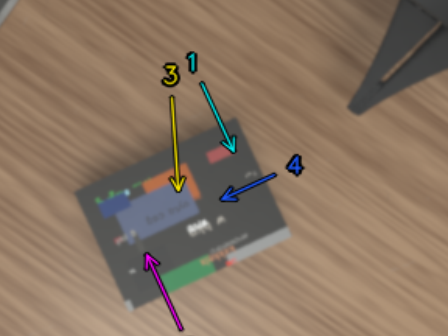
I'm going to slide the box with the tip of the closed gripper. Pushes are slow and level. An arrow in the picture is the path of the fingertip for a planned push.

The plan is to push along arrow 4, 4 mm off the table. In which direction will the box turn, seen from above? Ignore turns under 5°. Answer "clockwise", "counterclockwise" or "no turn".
no turn
